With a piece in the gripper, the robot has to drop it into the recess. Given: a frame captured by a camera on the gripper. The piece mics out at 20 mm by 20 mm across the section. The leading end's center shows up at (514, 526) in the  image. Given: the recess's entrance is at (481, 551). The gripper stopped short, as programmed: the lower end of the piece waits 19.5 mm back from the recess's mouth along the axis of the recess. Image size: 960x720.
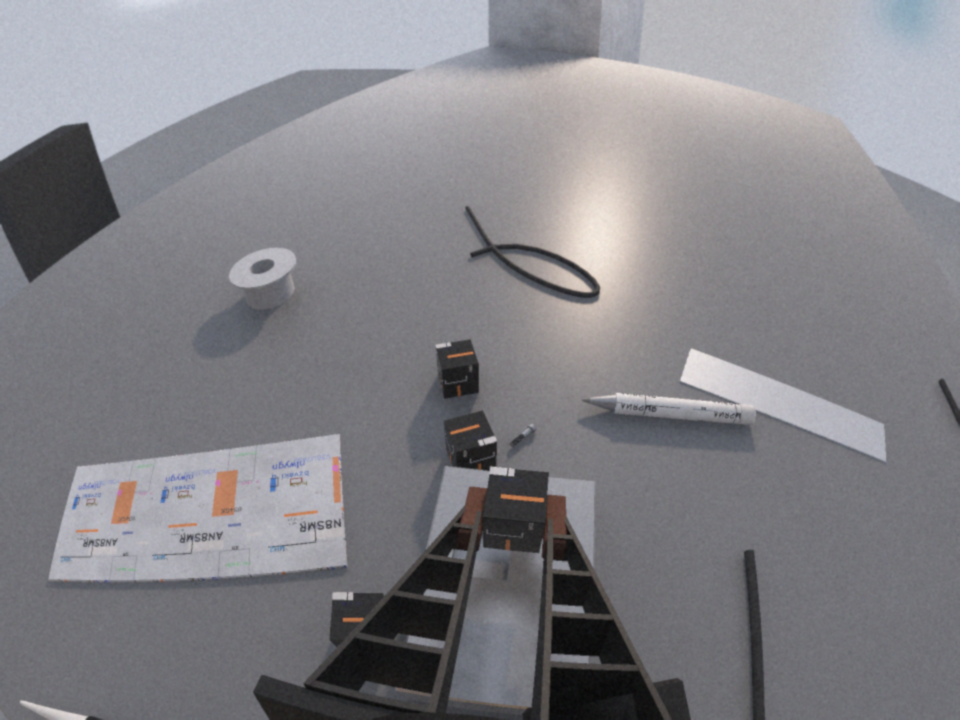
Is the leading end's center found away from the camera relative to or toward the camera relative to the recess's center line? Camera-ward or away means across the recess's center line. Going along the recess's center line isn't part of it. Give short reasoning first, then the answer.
Leading end at (514, 526), recess at (481, 551)
Gap along the axis ≈ 19.5 mm
Pushed straight in, it lands at (511, 548)
Its miss has a component of 4.6 px away from the camera
Scale that way ≈ 2.24 px/mm
Offset = 4.6 / 2.24 = 2.1 mm
So: away
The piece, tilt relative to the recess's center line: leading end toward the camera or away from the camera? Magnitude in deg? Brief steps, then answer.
Leading end at (514, 526)
20 mm back along its center line: (516, 499)
If it were straight, that would be at (517, 499)
The difference has a component of 0.1 px away from the camera
At about 2.56 px/mm, that's 0.1 / 2.56 = 0.0 mm
Its upper end leans asin(0.0 / 20) = 0° that way
So: 0°
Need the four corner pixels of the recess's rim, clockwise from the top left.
(458, 523), (513, 529), (506, 580), (448, 573)
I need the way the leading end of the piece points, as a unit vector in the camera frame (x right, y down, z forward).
[0.02, 0.72, 0.69]
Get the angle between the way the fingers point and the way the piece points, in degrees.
70°
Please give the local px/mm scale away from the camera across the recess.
2.2
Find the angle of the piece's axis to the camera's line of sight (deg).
27°
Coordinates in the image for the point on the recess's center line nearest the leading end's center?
(481, 530)
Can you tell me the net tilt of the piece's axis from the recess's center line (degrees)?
1°
